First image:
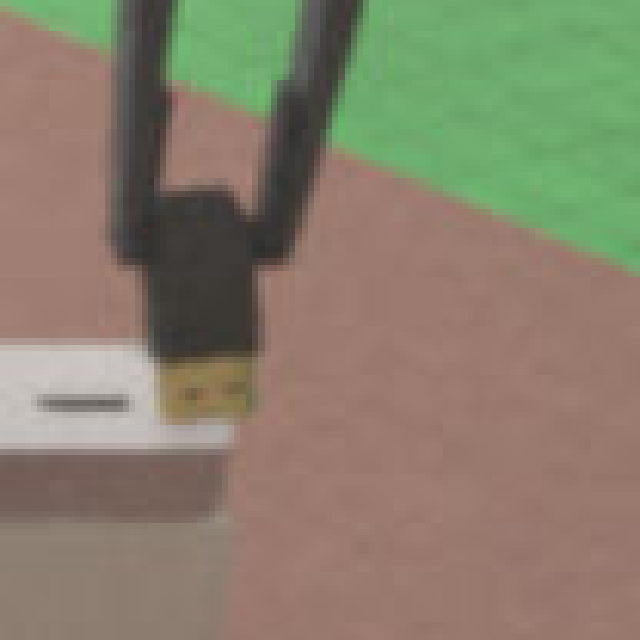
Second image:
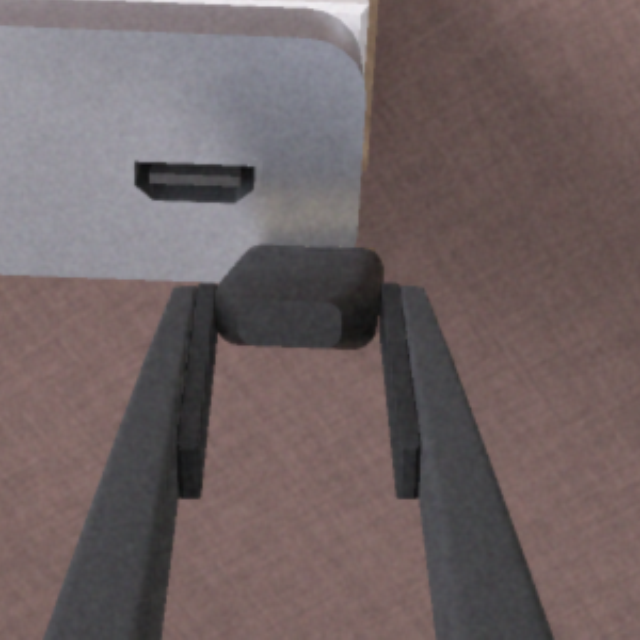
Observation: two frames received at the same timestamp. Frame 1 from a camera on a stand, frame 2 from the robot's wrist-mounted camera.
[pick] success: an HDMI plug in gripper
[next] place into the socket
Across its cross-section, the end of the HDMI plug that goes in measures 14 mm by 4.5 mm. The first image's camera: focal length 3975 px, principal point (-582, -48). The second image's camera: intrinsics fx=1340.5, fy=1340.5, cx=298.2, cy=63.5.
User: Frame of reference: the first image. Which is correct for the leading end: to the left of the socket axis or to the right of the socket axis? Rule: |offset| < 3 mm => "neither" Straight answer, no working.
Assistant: Right

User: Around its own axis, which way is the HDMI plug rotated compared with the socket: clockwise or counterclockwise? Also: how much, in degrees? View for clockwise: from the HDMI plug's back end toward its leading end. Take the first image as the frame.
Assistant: 2° counterclockwise

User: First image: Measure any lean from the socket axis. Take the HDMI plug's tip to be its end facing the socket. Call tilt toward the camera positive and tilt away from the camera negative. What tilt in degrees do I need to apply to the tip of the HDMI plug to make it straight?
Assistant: -15°

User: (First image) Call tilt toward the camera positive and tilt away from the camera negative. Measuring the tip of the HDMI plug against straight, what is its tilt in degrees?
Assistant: +15°

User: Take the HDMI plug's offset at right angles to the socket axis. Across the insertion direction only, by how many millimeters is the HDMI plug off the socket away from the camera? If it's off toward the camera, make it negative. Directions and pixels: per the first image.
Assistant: -3.0 mm

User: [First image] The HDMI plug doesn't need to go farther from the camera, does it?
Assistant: Yes, it does.

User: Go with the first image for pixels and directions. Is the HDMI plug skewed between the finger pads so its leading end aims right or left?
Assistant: Right
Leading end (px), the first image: (208, 418)
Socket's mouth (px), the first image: (84, 405)
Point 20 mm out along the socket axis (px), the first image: (102, 282)
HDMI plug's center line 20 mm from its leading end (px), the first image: (198, 282)
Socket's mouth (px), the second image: (194, 182)
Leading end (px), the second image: (318, 264)
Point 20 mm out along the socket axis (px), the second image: (181, 261)
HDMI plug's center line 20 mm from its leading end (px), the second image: (302, 296)
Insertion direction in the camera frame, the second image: [0.00, -0.35, 0.94]
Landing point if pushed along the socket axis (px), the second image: (318, 253)
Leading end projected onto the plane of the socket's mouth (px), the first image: (205, 435)

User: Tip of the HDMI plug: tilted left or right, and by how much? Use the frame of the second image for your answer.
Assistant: Right by 7°

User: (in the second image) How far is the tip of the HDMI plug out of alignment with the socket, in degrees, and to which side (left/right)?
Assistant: 7 degrees, right
